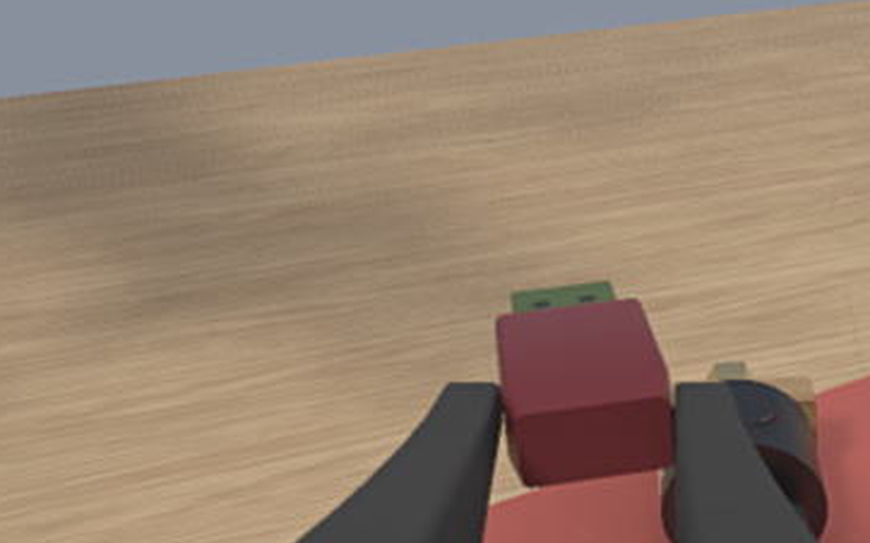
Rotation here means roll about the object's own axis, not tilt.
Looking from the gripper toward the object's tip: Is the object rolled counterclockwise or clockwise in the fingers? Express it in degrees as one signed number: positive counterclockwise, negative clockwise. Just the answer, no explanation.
5
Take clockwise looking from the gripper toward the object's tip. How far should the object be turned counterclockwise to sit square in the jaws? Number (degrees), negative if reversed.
-5
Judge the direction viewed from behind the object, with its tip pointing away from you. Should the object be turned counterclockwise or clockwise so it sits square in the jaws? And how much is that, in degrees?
Clockwise, 5°
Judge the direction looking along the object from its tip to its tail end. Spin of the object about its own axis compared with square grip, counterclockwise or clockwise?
Clockwise
